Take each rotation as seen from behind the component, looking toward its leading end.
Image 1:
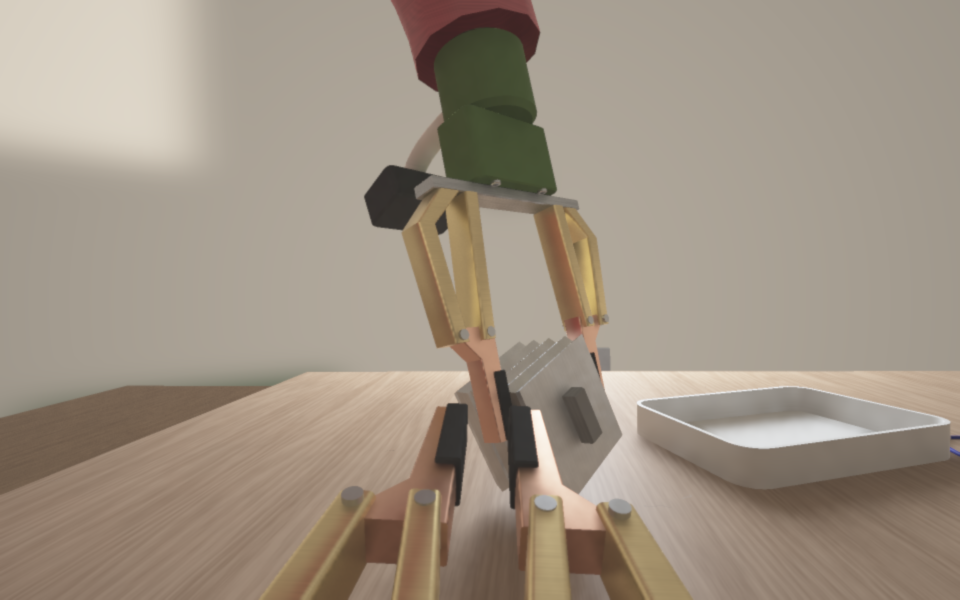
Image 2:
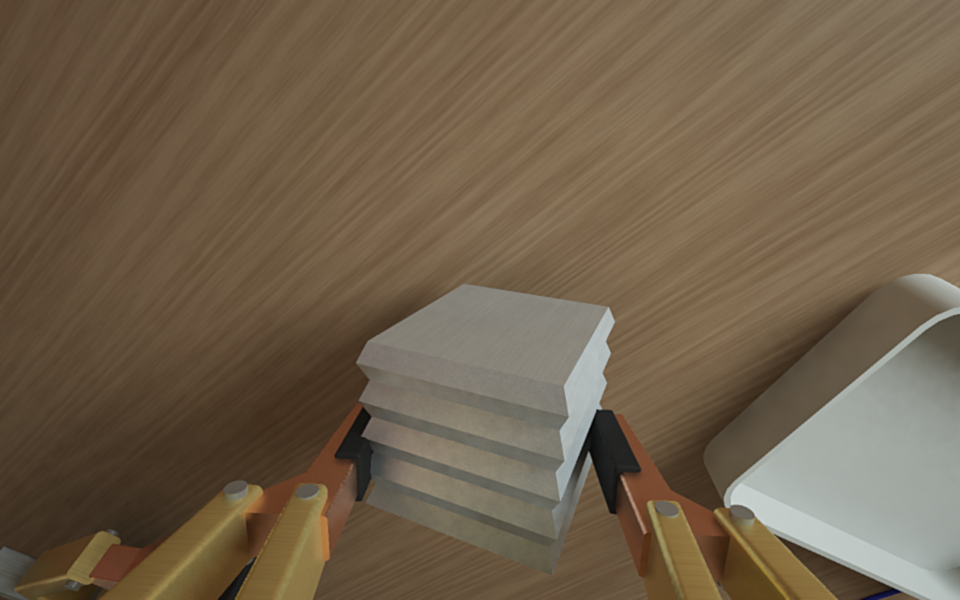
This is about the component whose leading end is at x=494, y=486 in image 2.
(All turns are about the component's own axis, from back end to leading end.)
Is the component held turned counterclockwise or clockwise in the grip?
clockwise
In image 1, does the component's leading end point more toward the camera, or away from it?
toward
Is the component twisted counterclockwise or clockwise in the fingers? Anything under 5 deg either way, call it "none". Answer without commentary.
clockwise
